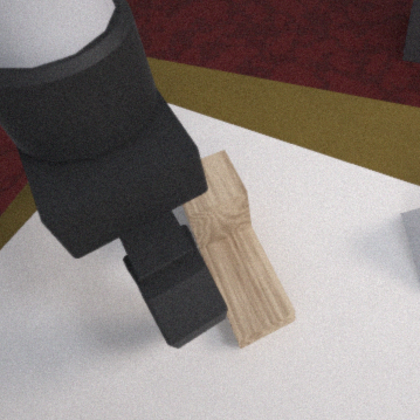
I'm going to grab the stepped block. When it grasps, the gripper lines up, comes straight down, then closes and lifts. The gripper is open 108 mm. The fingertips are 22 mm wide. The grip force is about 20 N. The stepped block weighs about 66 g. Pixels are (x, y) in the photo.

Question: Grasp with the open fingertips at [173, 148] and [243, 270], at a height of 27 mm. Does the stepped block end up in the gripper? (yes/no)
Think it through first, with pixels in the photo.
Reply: Way in: clear.
The fingers overlap it by 32 mm from their tips.
Width at the pads: 35 mm
Once gripped, the pads press on it head-on.
Weight: about 66 g
Center of mass: [224, 231], 16 mm horizontally from the middle of where it's gripped
The pads can hold that.
Answer: yes
